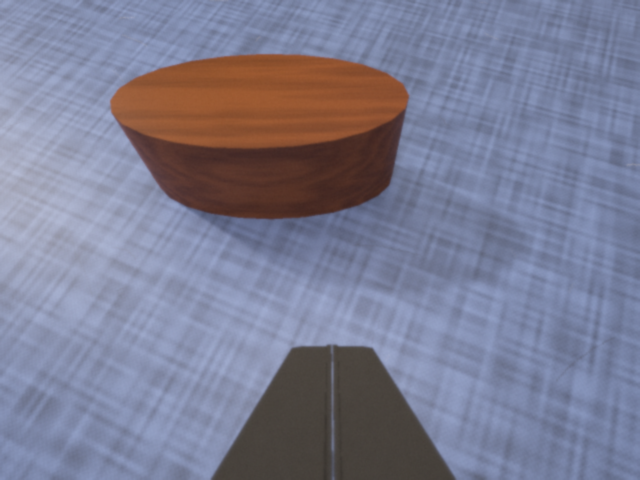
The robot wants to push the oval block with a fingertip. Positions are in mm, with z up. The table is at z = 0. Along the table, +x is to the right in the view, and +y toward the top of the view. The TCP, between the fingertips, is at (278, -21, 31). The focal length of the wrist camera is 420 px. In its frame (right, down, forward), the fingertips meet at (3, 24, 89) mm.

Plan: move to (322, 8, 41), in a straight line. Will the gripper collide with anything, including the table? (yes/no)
no

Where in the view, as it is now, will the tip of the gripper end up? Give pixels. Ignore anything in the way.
(529, 207)

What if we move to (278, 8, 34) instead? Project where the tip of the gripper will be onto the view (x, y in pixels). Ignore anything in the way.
(330, 225)

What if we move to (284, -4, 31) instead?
(355, 276)

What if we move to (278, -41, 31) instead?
(333, 459)

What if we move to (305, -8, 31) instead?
(449, 292)

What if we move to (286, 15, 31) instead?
(358, 206)

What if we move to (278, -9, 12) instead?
(331, 321)
